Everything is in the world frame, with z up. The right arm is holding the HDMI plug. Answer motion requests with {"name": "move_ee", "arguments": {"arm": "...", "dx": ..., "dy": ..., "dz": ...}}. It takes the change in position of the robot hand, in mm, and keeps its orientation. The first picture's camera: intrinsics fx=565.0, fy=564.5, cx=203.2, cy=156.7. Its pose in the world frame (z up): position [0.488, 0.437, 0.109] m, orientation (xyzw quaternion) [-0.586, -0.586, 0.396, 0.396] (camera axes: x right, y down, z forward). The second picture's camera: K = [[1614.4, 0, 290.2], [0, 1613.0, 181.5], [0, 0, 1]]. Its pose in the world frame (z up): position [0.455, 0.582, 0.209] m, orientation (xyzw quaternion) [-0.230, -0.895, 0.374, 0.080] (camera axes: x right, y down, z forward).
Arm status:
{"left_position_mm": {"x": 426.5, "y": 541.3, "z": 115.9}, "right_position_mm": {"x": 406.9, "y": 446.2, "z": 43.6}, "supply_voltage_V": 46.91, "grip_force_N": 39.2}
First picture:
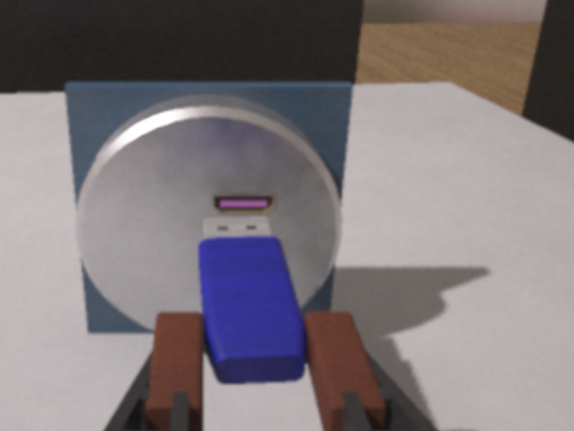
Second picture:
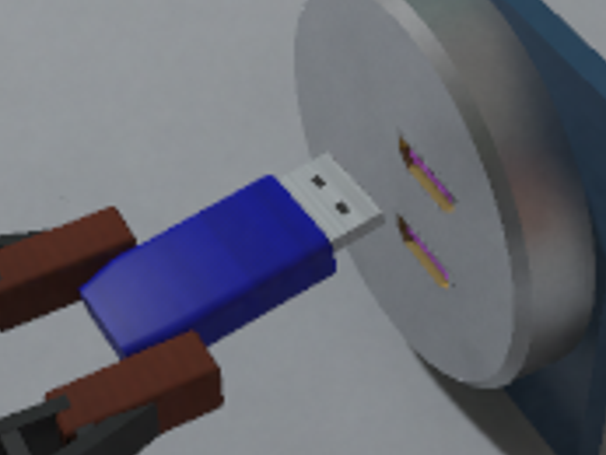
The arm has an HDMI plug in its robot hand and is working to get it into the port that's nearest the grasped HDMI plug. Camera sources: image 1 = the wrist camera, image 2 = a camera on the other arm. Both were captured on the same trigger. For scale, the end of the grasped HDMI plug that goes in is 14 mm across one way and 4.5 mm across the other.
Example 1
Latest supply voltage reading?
46.91 V
